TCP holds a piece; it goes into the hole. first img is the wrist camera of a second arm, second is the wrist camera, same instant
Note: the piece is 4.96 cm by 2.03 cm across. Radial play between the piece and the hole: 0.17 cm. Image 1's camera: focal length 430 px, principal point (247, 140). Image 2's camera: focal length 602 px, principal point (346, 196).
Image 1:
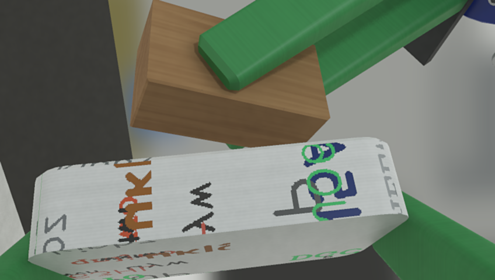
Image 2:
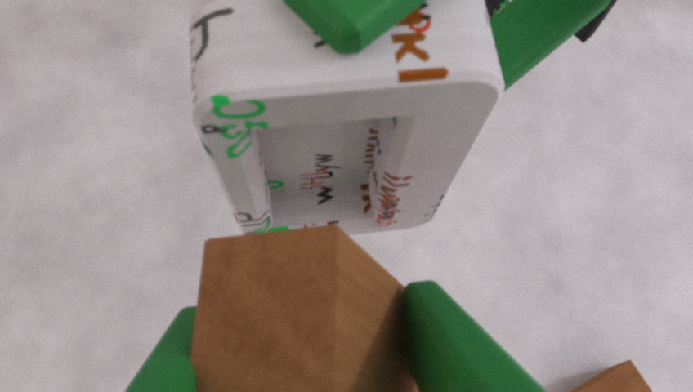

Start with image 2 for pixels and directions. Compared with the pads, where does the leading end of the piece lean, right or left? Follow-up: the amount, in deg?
Right, 8°

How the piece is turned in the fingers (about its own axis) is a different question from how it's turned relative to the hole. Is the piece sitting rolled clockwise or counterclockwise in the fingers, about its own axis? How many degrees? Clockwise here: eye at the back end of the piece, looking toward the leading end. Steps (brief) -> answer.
Across its leading end, its midline runs from (285, 281) to (389, 273)
Square in the fingers, that would run from (279, 276) to (392, 279)
So it's rolled about 23° counterclockwise
Answer: Counterclockwise, 23°

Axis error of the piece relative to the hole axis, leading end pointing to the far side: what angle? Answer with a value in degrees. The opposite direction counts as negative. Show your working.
If it were straight, the piece would be seen about 78° from end-on
It's seen about 74° from end-on
Its back end leans 78 - 74 = 4° to the near side, so its leading end points to the far side
Answer: +4

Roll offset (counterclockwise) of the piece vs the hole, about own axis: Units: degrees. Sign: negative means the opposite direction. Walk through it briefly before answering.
Across its leading end, its midline runs from (285, 281) to (389, 273)
Matched to the hole, that would run from (279, 275) to (392, 279)
So it's rolled about 23° counterclockwise
Answer: +23

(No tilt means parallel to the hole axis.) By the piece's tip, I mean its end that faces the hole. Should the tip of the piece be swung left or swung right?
It should be swung left.

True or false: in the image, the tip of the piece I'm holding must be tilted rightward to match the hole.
False

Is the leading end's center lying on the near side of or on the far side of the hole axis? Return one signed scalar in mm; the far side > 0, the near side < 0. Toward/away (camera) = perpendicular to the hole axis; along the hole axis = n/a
-7.1
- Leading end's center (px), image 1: (231, 123)
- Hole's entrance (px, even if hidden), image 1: (210, 193)
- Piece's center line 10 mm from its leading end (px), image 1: (229, 94)
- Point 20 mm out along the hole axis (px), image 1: (204, 121)
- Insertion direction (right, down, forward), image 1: [0.12, 0.90, -0.42]
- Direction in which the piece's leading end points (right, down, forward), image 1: [0.07, 0.84, -0.54]
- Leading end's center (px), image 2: (336, 277)
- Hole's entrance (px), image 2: (324, 190)
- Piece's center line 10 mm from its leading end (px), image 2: (334, 336)
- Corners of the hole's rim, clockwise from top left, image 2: (246, 136), (401, 122), (373, 225), (273, 235)
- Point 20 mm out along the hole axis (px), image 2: (336, 292)
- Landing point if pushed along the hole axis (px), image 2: (324, 176)
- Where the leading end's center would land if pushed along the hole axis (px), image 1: (239, 190)

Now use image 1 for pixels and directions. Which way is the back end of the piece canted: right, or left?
It's canted right.

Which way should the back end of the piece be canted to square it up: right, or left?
It should be canted left.
